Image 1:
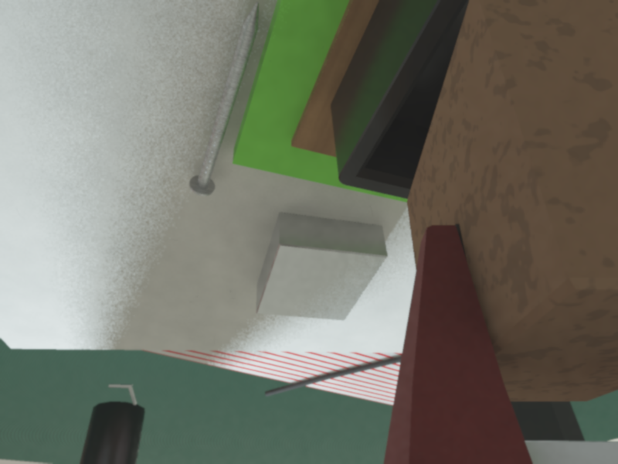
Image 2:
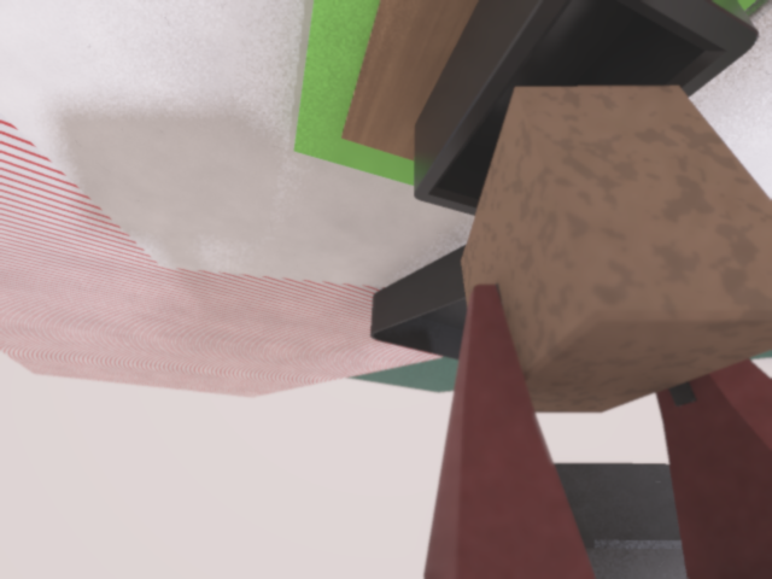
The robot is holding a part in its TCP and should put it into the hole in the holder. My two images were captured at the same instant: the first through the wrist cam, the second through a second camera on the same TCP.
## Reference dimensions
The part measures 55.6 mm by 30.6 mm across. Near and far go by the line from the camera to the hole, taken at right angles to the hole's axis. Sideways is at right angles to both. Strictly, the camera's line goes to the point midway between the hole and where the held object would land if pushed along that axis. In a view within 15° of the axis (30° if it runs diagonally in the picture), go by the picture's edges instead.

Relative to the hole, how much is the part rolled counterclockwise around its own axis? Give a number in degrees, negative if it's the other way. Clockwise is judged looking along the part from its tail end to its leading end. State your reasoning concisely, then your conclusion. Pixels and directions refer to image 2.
Across its leading end, its midline runs from [483, 195] to [595, 194]
Matched to the hole, that would run from [491, 180] to [582, 208]
So it's rolled about 20° counterclockwise
So: +20
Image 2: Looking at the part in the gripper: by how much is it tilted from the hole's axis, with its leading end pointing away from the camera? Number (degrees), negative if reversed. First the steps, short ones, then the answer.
If it were straight, the part would be seen about 53° from end-on
It's seen about 48° from end-on
Its tail end leans 53 - 48 = 5° towards the camera, so its leading end points away from the camera
So: +5
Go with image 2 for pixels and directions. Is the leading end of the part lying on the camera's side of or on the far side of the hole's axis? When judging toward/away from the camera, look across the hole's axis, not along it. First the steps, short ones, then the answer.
Image 2: leading end at [539, 195], hole at [541, 140]
Image 1: leading end at [507, 118], hole at [480, 102]
Let g be the gap along the axis, d the offset away from image 2's camera, and s the offset to the right in image 2
s ≈ -2.8 mm
In image 2 it looks 12.9 mm out along the axis: 0.71 g + 0.7 d + 0.01 s = 12.9
In image 1 it looks 5.2 mm out along the axis: 0.67 g - 0.74 d - 0.06 s = 5.2
Solving: g = 13.2 mm, d = 5.1 mm
So: Far side
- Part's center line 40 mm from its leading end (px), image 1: [565, 306]
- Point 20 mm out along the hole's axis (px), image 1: [508, 163]
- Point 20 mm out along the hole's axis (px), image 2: [553, 201]
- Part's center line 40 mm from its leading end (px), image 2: [585, 338]
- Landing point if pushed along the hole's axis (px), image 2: [532, 157]
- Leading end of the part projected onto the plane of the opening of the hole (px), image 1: [488, 80]
